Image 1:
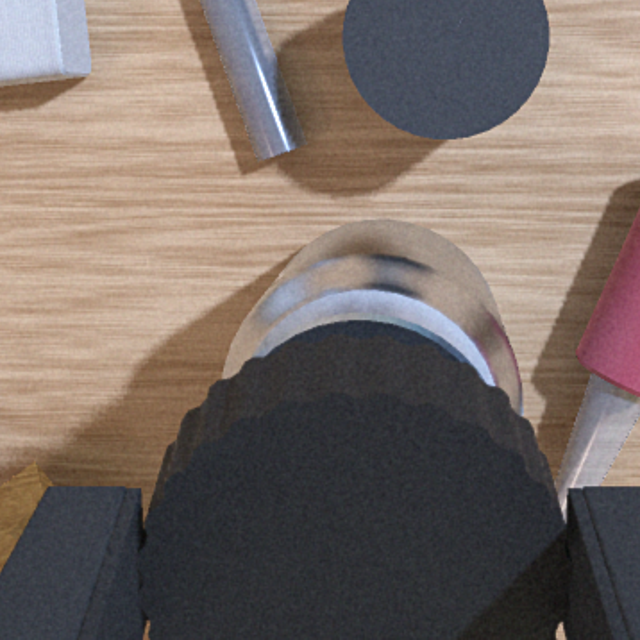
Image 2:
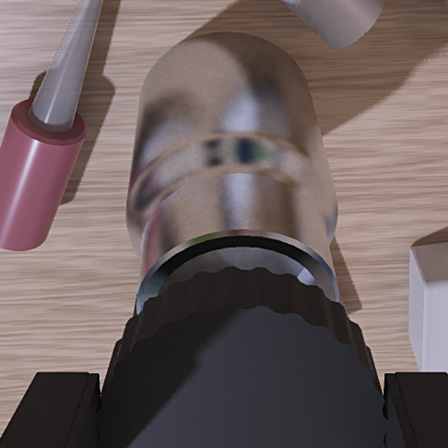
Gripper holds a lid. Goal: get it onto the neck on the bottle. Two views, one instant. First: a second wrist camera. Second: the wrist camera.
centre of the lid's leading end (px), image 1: (355, 512)
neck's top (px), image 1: (360, 462)
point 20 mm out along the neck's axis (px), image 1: (350, 521)
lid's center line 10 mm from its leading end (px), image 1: (354, 571)
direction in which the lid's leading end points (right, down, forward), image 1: [0.00, -0.28, 0.96]
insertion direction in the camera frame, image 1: [0.06, -0.01, 1.00]
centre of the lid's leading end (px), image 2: (241, 386)
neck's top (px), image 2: (238, 309)
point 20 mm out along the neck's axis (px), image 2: (244, 398)
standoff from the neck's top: 17.5 mm
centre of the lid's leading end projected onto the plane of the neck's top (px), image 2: (237, 310)
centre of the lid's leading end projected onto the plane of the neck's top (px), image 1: (363, 461)
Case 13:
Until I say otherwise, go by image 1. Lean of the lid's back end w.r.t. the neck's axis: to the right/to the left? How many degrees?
6° right
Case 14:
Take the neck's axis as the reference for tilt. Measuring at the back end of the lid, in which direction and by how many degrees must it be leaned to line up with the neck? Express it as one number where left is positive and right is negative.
+6°
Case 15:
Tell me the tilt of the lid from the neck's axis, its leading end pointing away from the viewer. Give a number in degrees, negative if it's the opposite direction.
-15
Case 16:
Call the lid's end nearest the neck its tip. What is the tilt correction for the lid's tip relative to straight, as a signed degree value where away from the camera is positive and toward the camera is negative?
+15°
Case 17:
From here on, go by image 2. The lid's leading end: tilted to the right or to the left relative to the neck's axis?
right
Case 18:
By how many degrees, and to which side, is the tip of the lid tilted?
3° to the right
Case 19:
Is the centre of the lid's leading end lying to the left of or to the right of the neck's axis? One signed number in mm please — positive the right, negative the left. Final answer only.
-0.3
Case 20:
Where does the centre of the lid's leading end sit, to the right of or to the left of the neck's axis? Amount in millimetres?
0.3 mm left
